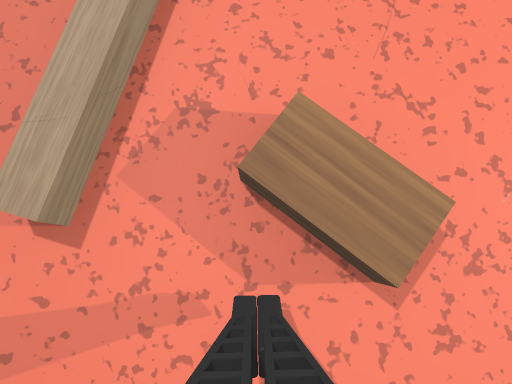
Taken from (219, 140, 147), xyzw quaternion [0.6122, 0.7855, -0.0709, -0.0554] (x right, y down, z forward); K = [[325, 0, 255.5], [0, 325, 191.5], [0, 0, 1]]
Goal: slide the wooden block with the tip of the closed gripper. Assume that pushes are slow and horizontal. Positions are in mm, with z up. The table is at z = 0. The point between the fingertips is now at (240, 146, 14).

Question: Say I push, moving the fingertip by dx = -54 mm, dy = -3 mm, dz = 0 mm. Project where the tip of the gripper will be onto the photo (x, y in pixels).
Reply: (280, 175)

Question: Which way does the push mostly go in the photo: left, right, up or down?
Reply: up

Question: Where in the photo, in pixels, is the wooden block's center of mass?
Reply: (337, 190)

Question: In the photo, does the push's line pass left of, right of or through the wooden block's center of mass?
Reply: Left of it

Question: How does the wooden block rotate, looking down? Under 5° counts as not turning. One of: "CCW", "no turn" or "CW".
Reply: CW
